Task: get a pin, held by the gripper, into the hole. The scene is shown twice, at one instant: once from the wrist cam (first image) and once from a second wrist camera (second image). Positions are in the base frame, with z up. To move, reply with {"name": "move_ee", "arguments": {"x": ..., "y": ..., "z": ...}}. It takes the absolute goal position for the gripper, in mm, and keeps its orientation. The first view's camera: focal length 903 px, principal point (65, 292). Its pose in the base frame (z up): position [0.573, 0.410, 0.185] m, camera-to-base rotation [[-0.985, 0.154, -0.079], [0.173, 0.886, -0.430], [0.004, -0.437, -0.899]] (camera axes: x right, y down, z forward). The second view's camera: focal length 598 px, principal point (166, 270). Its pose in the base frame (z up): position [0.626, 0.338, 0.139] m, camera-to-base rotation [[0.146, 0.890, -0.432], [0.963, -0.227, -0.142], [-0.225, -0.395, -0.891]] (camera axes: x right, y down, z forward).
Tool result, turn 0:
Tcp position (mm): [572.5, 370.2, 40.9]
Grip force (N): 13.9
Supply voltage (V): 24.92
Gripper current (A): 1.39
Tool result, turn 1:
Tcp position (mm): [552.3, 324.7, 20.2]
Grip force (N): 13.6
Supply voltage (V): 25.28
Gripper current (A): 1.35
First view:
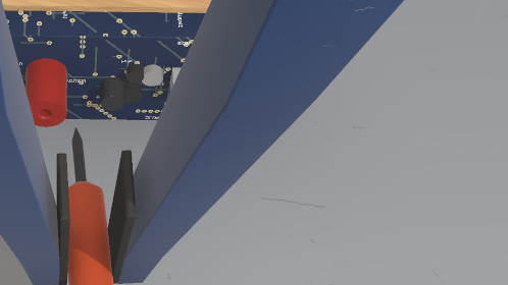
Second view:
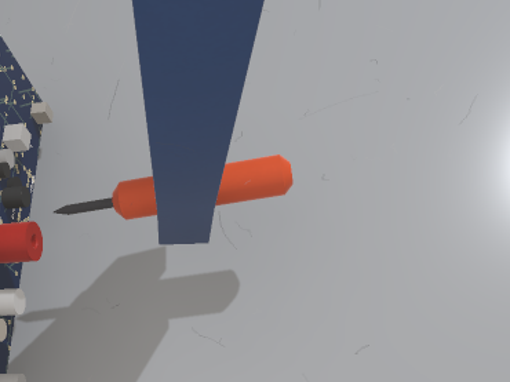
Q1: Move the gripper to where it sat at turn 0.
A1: {"name": "move_ee", "arguments": {"x": 572.5, "y": 370.2, "z": 40.9}}
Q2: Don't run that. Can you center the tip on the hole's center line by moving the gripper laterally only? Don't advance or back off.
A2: {"name": "move_ee", "arguments": {"x": 558.9, "y": 323.4, "z": 19.1}}
